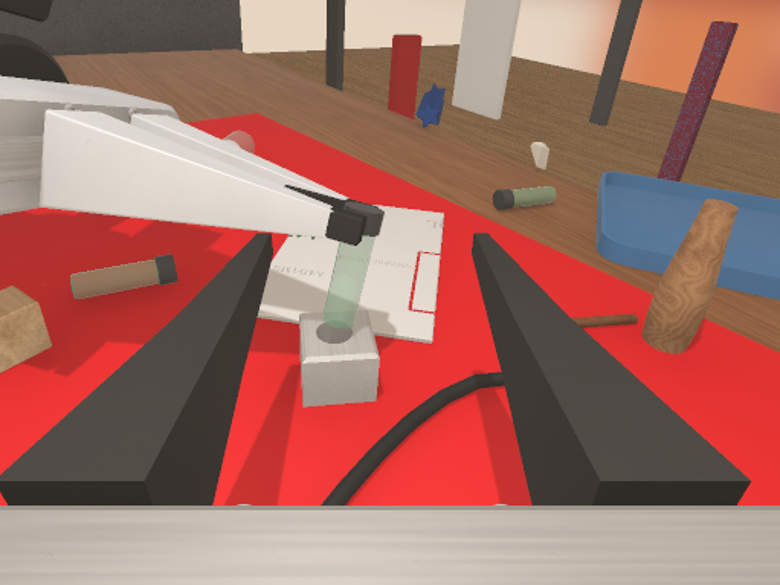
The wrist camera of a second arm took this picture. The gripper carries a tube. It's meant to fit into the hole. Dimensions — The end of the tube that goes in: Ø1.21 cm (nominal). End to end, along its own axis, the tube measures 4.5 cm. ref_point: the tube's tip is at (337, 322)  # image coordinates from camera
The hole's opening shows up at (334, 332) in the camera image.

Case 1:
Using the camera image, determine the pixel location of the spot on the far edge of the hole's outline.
(334, 320)
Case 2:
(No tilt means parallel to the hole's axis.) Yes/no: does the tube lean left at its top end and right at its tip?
no
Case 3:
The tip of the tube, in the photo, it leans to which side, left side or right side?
left
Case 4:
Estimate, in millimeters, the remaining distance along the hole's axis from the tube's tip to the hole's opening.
4.9 mm
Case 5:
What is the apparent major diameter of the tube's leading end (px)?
29 px
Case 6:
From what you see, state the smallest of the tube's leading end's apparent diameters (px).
12 px
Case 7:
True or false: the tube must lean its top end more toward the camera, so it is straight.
True
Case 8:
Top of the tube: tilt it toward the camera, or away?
Toward
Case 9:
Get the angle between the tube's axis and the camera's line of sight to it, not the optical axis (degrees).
66 degrees
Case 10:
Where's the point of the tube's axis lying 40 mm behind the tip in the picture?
(361, 221)
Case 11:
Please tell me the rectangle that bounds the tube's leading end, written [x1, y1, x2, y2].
[323, 316, 351, 329]
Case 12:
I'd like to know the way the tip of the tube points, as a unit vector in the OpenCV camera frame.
[-0.23, 0.94, 0.25]
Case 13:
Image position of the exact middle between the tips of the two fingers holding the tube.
(368, 225)
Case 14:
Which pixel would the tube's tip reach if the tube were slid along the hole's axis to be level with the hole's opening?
(337, 332)
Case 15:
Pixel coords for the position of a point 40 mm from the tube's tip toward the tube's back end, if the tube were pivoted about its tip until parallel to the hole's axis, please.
(340, 228)
